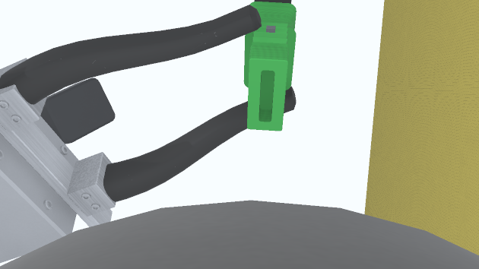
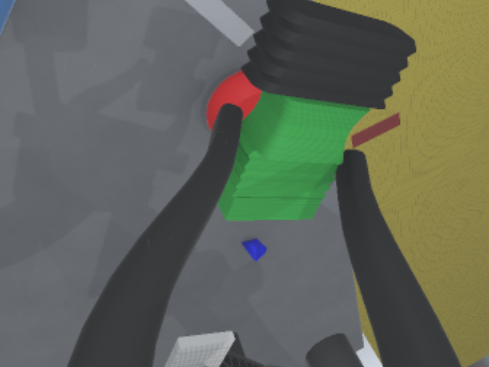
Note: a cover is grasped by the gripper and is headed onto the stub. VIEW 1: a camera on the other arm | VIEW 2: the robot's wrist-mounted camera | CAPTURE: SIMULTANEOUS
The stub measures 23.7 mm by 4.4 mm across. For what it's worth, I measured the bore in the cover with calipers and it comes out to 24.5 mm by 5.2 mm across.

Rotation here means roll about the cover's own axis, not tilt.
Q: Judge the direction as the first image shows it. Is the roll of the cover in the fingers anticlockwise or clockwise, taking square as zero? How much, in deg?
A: Clockwise, 25 degrees

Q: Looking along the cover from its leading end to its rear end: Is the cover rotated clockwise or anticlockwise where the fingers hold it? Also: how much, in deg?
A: Clockwise, 25 degrees

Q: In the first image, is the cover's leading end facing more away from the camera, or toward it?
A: Toward

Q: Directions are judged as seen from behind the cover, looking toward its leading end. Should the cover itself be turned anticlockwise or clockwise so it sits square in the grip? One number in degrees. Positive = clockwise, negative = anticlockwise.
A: 25

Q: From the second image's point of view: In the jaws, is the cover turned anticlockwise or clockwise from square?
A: Anticlockwise
